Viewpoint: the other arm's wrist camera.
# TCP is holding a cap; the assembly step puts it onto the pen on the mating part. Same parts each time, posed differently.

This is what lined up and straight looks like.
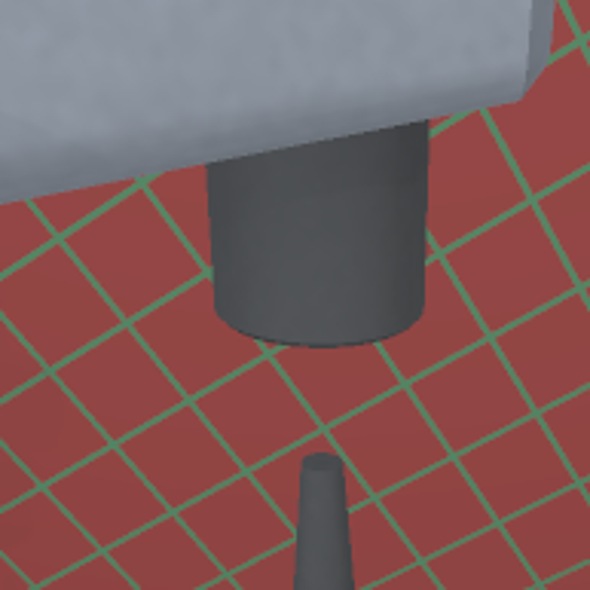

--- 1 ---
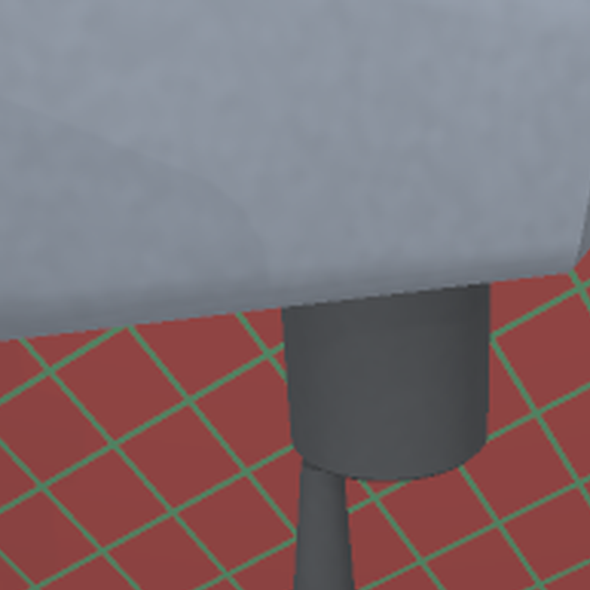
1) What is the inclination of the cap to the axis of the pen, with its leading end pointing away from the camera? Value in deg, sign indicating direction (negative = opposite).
1
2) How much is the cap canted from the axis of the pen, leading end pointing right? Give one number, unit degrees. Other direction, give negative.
2

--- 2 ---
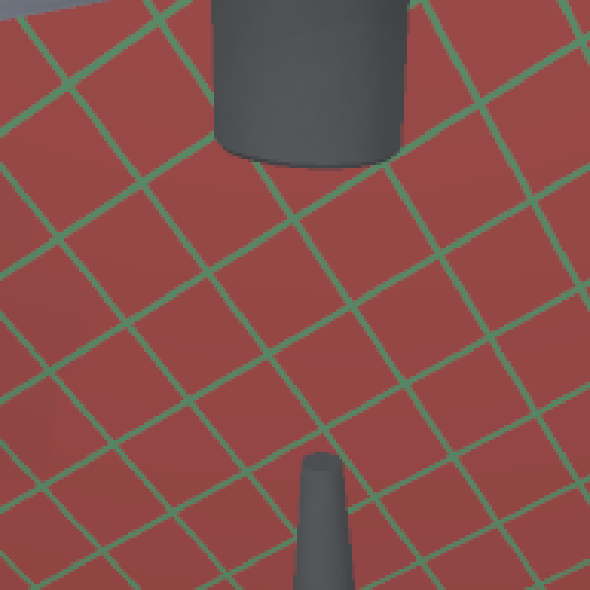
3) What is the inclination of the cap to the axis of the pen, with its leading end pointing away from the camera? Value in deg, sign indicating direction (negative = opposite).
-1
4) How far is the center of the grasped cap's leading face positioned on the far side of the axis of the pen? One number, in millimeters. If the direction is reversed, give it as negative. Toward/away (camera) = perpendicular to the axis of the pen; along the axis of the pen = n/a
12.5
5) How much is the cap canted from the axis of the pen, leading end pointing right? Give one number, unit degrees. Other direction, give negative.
-2
